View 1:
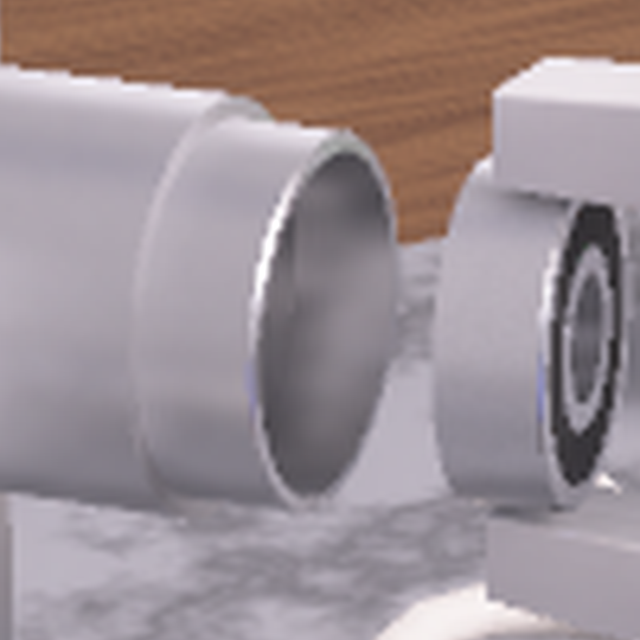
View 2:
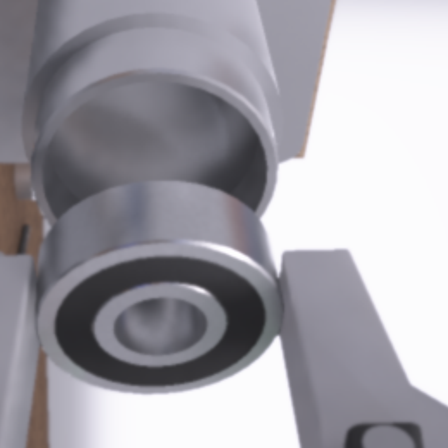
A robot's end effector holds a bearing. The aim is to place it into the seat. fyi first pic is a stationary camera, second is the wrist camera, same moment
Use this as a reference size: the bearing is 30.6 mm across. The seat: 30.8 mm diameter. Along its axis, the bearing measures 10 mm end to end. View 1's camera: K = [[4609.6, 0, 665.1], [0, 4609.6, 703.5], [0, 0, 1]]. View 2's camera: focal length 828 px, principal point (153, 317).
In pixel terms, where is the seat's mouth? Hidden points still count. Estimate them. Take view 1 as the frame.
(329, 324)

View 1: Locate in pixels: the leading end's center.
(480, 330)

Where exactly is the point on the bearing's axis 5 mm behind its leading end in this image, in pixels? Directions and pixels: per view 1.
(535, 335)

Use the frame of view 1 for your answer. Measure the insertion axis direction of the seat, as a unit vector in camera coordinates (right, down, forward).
[-0.95, -0.15, 0.29]

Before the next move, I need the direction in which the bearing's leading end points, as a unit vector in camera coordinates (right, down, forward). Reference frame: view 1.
[-0.97, -0.09, 0.22]

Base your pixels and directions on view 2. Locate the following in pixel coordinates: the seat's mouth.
(155, 182)

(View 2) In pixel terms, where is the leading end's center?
(155, 268)

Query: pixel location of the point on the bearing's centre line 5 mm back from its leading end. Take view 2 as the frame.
(158, 298)

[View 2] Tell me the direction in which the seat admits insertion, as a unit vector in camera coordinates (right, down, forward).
[-0.03, -0.72, 0.69]

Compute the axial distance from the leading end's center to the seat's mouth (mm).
12.7

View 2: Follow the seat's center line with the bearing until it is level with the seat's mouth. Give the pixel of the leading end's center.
(153, 207)

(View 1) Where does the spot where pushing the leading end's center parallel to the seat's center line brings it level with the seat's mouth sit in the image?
(348, 312)

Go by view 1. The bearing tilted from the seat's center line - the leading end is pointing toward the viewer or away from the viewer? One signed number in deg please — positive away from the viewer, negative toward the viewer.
-4

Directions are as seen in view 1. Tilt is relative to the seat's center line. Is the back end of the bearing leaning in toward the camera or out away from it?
away

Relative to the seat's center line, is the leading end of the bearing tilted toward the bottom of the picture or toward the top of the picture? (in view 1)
down

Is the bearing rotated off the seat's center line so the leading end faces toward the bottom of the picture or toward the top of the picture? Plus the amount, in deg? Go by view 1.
3 degrees down

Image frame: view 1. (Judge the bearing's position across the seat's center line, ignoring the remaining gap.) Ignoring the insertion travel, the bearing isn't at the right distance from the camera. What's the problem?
It's too far from the camera.

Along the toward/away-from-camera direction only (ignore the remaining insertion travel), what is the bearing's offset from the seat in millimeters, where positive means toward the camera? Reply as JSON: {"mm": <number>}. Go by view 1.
{"mm": -4.2}

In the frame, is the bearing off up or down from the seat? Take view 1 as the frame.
up

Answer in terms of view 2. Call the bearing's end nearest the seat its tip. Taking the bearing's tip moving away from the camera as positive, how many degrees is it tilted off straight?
-5°
